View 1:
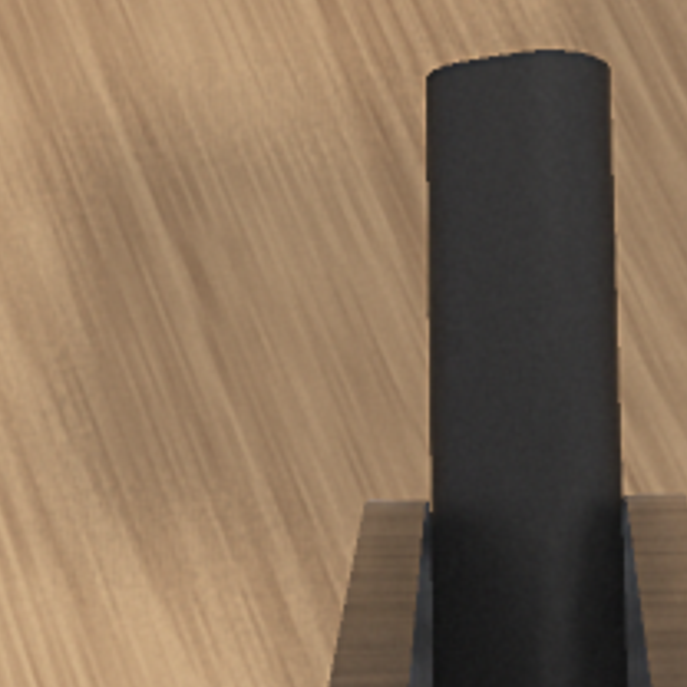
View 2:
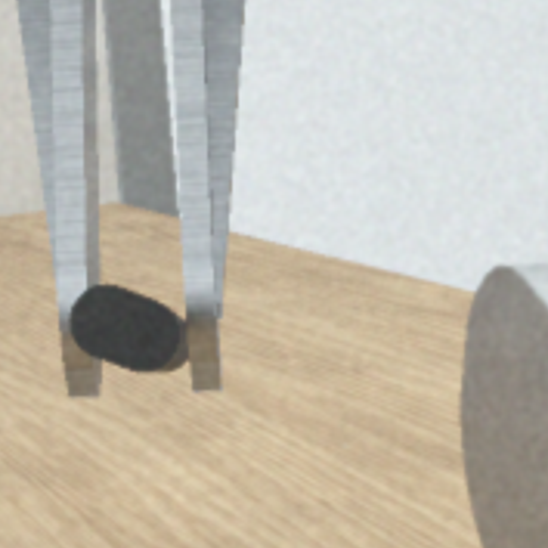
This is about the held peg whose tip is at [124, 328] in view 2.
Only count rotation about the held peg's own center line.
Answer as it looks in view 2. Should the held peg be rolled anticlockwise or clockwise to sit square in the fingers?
Anticlockwise
